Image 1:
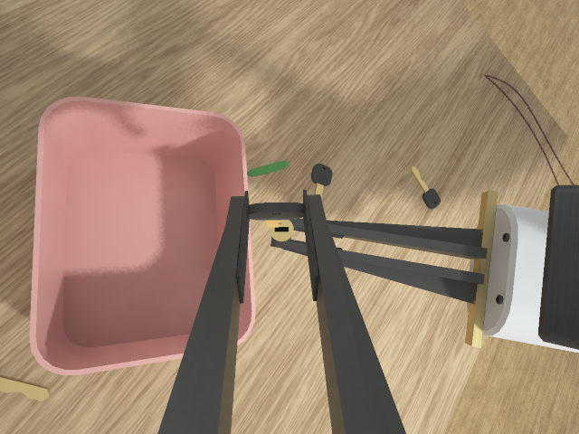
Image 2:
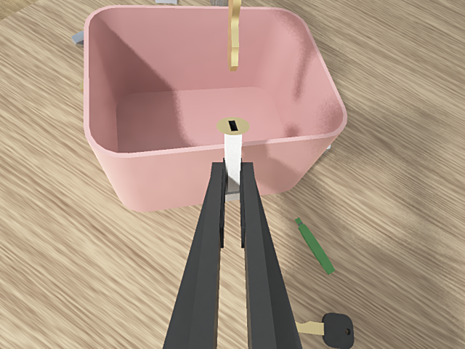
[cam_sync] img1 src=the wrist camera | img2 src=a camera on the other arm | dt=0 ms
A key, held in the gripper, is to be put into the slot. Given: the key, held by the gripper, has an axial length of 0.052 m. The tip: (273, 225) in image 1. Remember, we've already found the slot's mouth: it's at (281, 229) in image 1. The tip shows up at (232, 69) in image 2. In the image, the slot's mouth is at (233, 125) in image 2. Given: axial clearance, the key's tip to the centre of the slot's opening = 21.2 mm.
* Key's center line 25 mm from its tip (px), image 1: (274, 218)
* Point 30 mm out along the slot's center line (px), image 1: (282, 223)
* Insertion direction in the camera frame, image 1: [-0.03, 0.13, 0.99]
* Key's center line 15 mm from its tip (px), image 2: (233, 25)
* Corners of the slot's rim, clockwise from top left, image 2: (228, 120), (234, 120), (238, 130), (231, 131)
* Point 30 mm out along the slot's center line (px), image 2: (234, 49)
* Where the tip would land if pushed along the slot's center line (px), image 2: (231, 120)
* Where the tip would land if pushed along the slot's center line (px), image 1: (273, 229)
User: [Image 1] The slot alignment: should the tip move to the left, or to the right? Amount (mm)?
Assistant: 4 mm right
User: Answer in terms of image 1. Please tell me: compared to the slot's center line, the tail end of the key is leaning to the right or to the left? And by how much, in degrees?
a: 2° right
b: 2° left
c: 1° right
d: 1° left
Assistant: a
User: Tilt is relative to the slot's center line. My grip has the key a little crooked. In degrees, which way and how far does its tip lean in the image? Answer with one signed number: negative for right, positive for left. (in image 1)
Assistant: 2°
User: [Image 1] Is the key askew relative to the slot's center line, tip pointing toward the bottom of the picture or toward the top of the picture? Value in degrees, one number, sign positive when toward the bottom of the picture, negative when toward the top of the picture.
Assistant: 1
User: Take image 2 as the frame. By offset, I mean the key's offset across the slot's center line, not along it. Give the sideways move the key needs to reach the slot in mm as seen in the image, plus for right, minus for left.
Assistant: +1 mm
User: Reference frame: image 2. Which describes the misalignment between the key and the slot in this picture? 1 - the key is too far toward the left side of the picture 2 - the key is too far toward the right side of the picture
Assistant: 1
